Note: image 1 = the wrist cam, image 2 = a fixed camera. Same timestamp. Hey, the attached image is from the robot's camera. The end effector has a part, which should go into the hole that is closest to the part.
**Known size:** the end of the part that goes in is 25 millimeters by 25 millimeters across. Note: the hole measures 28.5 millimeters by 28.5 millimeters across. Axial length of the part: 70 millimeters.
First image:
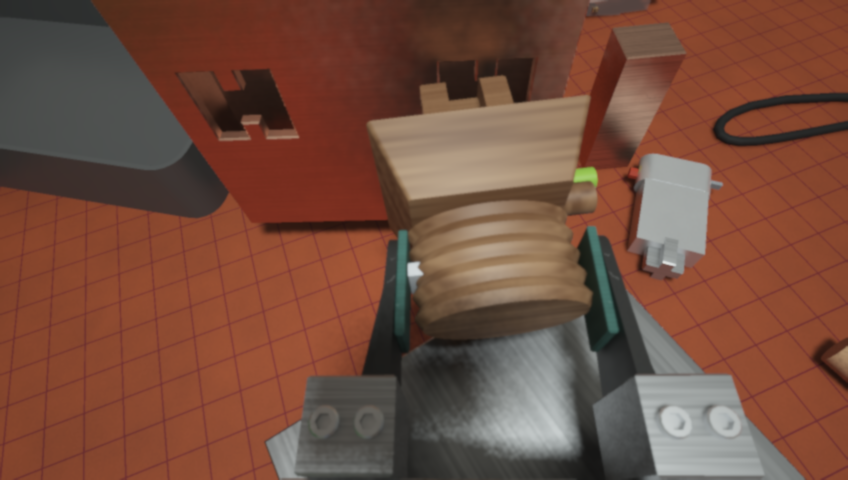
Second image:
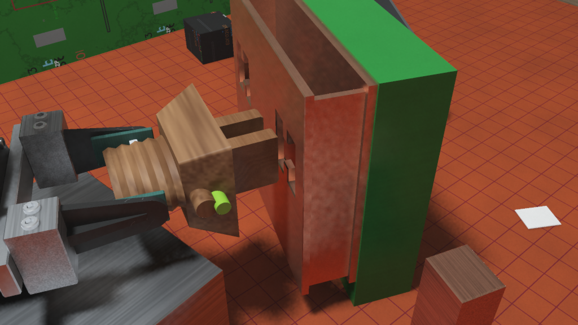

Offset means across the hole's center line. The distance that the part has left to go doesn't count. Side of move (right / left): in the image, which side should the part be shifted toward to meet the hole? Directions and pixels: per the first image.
Right
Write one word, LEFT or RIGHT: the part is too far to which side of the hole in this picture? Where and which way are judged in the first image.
LEFT
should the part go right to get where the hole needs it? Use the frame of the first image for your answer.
yes
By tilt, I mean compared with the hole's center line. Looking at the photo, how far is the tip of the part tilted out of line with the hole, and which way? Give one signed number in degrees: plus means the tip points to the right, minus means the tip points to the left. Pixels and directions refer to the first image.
-7°
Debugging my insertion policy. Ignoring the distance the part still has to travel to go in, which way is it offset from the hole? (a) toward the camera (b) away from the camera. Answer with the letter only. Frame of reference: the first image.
a
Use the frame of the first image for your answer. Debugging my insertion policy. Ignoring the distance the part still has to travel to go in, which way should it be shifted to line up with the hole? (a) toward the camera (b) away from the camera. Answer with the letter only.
b
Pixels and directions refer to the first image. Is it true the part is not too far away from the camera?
Yes
